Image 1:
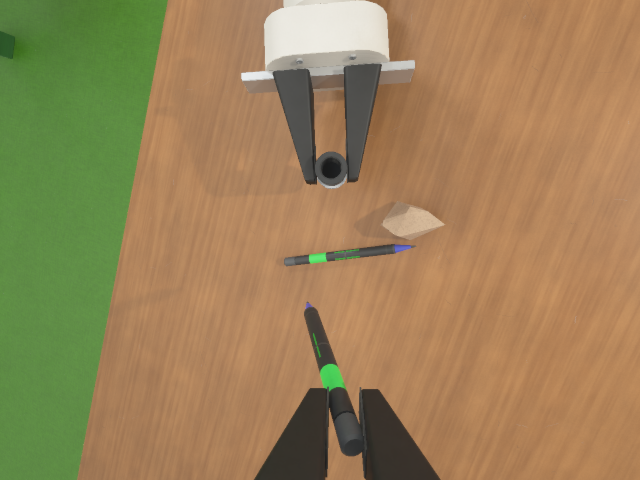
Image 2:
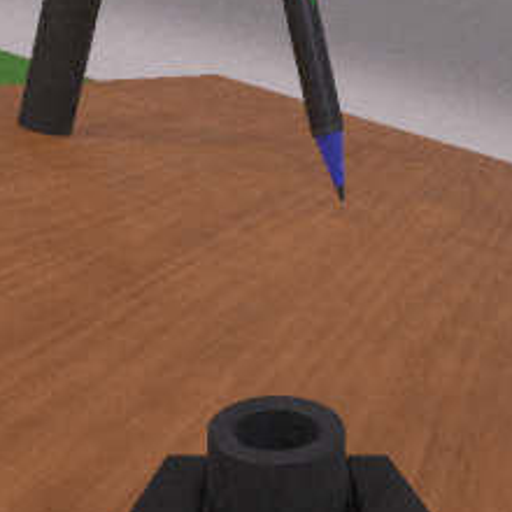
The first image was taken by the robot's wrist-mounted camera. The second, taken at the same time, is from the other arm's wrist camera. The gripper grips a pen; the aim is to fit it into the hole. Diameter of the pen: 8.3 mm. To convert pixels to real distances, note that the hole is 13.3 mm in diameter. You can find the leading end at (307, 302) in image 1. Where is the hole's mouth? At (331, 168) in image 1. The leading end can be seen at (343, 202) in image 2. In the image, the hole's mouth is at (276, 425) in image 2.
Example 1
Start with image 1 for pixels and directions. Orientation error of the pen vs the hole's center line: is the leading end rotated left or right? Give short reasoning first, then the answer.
Leading end at (307, 302)
50 mm back along its center line: (319, 340)
If it were straight, that would be at (299, 330)
The difference has a component of 19.9 px right
At about 2.02 px/mm, that's 19.9 / 2.02 = 9.9 mm
Its back end leans asin(9.9 / 50) = 11° that way, so its leading end points left
Final answer: Left
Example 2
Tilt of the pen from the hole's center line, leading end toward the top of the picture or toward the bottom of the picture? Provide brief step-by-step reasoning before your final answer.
Leading end at (307, 302)
50 mm back along its center line: (319, 340)
If it were straight, that would be at (299, 330)
The difference has a component of 10.6 px toward the bottom of the picture
At about 1.96 px/mm, that's 10.6 / 1.96 = 5.4 mm
Its back end leans asin(5.4 / 50) = 6° that way, so its leading end points toward the top of the picture
Final answer: Up
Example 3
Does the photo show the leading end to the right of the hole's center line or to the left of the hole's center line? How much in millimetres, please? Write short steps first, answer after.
Leading end at (307, 302), hole at (331, 168)
Gap along the axis ≈ 14.7 mm
Pushed straight in, it lands at (308, 295)
Its miss has a component of 22.1 px left
Scale that way ≈ 1.53 px/mm
Offset = 22.1 / 1.53 = 14.4 mm
Final answer: Left, 14.4 mm
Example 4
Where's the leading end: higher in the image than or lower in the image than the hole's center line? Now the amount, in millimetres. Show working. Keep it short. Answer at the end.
Leading end at (307, 302), hole at (331, 168)
Gap along the axis ≈ 14.7 mm
Pushed straight in, it lands at (308, 295)
Its miss has a component of 128.0 px toward the bottom of the picture
Scale that way ≈ 1.53 px/mm
Offset = 128.0 / 1.53 = 83.7 mm
Final answer: Lower, 83.7 mm
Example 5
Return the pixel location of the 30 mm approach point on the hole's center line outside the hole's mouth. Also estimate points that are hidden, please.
(330, 163)
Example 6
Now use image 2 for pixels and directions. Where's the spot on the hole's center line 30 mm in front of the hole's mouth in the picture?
(272, 231)
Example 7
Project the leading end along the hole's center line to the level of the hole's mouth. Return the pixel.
(343, 260)
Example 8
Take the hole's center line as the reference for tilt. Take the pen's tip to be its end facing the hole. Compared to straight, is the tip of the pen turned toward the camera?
Yes
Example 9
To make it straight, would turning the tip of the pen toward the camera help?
No
